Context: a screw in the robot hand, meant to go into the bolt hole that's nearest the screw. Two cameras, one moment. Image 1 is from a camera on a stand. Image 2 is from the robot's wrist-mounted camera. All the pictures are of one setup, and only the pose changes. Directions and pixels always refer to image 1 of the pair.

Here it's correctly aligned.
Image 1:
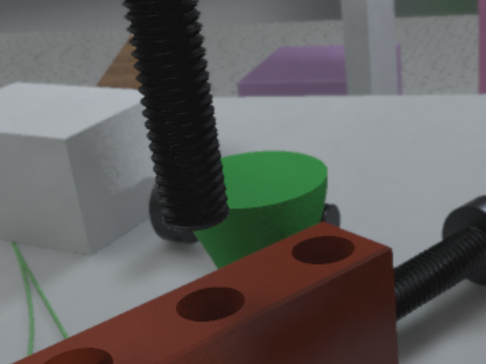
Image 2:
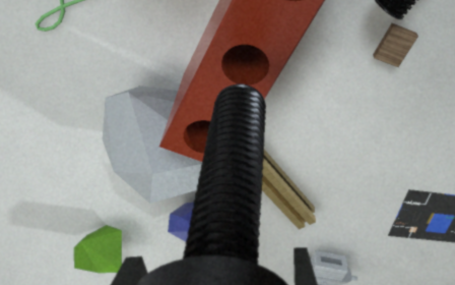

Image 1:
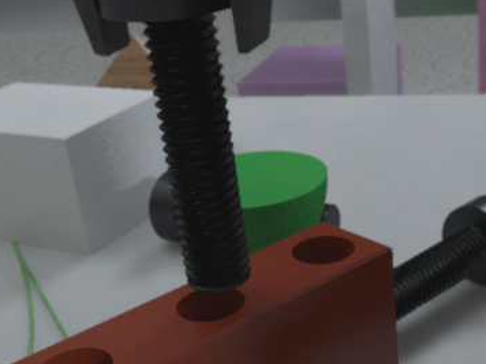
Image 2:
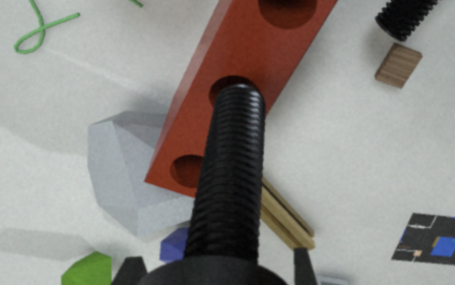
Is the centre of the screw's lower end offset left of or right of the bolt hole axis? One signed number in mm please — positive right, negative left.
3.8

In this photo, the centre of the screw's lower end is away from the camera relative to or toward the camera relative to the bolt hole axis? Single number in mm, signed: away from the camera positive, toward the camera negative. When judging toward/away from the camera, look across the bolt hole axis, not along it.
0.5

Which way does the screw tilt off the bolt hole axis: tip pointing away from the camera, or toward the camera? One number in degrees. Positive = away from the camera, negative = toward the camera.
0
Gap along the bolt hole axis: 7.8 mm
